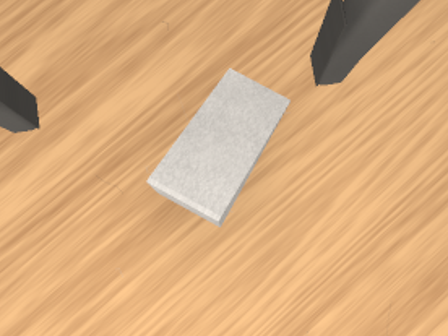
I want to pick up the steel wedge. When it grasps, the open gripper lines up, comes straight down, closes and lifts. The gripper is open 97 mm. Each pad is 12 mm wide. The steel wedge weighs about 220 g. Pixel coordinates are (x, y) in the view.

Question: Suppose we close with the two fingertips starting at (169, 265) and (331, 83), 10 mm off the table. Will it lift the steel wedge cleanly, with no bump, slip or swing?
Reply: No.
